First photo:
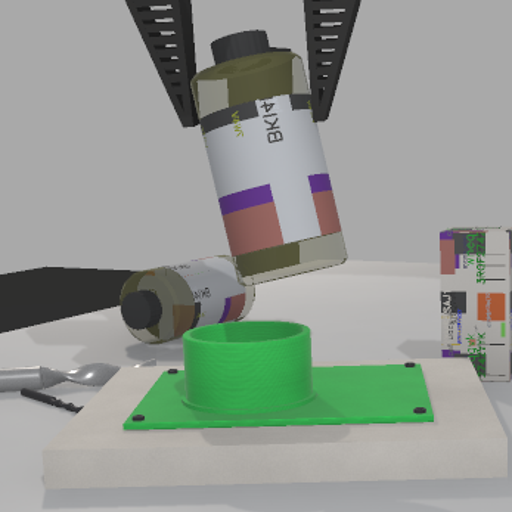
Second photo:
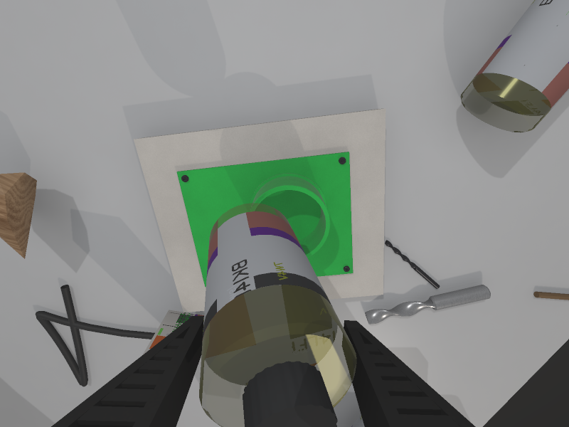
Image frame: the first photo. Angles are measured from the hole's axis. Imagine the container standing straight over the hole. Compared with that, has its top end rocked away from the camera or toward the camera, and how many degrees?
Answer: Away from the camera, 7 degrees.

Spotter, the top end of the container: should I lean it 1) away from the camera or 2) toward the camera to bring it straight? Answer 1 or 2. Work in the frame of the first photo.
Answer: 2

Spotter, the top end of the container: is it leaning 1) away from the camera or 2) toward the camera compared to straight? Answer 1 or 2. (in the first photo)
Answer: 1

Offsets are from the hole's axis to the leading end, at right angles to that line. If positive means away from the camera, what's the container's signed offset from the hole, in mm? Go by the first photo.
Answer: -6 mm

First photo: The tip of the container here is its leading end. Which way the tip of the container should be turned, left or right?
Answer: It should be turned to the left.

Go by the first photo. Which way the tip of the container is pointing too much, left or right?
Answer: It points too much to the right.

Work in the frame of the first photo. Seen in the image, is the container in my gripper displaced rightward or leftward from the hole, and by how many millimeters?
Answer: Rightward, 22 mm

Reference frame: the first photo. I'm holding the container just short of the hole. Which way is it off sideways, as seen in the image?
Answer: Right.

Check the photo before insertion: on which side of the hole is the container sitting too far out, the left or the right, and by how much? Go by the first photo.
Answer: The right, 22 mm
